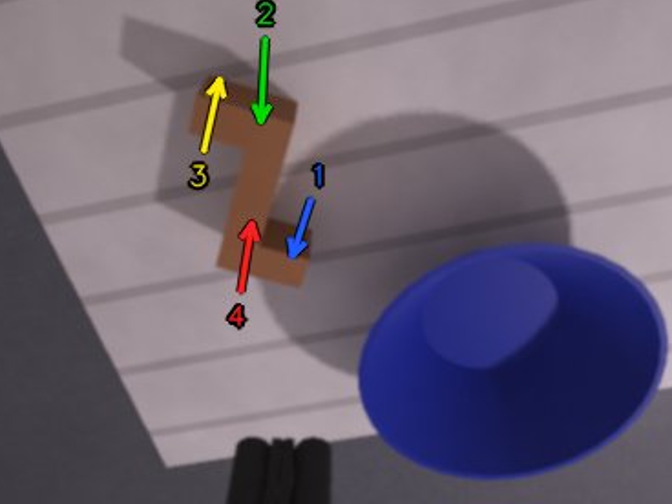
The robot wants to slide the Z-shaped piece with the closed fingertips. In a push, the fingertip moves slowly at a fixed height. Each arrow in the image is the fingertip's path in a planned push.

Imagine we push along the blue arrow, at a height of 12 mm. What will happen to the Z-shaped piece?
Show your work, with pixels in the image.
The push goes from [310, 200] to [292, 255].
In the image, it goes mostly down.
The center of mass is at [256, 185].
The push's line passes right of the center of mass.
Pushing down, right of the center of mass, turns it clockwise.
Answer: It slides, and turns clockwise by about 15° (seen from above).
